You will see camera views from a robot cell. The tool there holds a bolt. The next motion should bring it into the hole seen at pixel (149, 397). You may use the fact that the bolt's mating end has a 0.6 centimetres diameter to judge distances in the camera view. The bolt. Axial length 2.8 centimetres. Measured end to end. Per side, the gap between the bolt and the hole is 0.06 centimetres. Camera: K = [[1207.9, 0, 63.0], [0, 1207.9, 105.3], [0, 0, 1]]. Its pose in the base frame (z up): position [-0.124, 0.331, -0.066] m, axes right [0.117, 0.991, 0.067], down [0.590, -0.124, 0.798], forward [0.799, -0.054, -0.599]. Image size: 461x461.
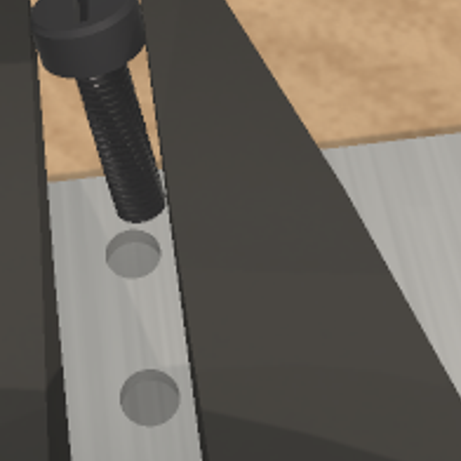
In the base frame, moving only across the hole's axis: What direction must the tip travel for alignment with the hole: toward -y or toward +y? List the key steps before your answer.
Move to the right ≈ -2.1 mm, along [0.00, 1.00, -0.01]
Move away from the viewer ≈ -14.1 mm, along [0.00, -0.01, -1.00]
y: -2.1 × 1.0 + -14.1 × -0.01 = -2.0 mm
Answer: -y
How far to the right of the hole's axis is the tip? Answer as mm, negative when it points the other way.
2.1
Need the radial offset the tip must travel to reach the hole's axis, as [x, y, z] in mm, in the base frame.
[0.0, -1.9, 14.1]
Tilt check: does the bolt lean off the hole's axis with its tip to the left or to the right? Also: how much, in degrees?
right, 7°
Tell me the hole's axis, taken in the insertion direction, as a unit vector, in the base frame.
[1.00, 0.00, 0.00]
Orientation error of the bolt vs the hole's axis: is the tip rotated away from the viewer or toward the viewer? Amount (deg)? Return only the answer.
toward, 18°
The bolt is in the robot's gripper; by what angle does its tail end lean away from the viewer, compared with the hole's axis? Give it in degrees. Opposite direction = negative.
18
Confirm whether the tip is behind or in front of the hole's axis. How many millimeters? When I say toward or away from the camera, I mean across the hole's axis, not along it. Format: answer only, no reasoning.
behind, 14.1 mm
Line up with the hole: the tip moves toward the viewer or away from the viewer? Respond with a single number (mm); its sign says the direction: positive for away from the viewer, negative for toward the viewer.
-14.1
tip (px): (141, 206)
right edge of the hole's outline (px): (179, 393)
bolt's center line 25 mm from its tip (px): (87, 25)
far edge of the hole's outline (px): (146, 369)
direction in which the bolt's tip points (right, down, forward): [0.26, 0.79, 0.56]
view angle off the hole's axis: 23°
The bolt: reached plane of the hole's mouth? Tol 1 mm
no
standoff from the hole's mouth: 20.7 mm
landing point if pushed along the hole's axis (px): (152, 291)
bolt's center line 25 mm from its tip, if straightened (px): (125, 72)
